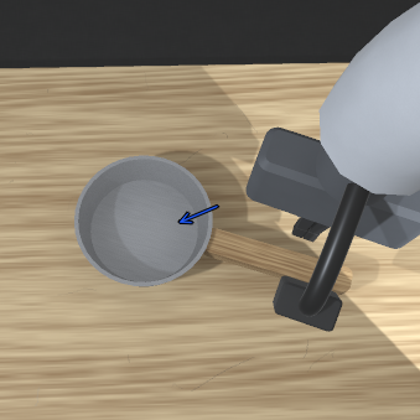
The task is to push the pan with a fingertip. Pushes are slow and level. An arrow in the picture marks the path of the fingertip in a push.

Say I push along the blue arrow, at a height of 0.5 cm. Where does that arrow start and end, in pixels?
From [217, 206] to [180, 221]

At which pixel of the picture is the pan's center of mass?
[157, 230]

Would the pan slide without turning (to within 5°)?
Yes.
